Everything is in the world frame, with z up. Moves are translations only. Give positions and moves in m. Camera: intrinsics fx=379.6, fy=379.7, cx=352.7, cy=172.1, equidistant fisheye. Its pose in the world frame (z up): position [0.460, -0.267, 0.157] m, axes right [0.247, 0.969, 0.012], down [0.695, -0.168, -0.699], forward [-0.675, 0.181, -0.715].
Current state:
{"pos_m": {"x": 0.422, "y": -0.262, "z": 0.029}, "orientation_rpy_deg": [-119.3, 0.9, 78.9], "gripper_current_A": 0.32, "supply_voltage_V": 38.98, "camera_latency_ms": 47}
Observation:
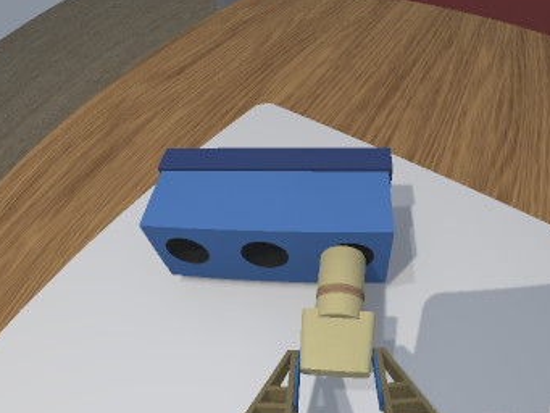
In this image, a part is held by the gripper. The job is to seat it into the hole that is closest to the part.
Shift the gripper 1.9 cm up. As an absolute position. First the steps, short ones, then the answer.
Now at {"x": 0.422, "y": -0.262, "z": 0.029}
Move by {"x": 0.000, "y": 0.000, "z": 0.019}
x: 0.422 + 0.000 = 0.422
y: -0.262 + 0.000 = -0.262
z: 0.029 + 0.019 = 0.048
So: {"x": 0.422, "y": -0.262, "z": 0.048}
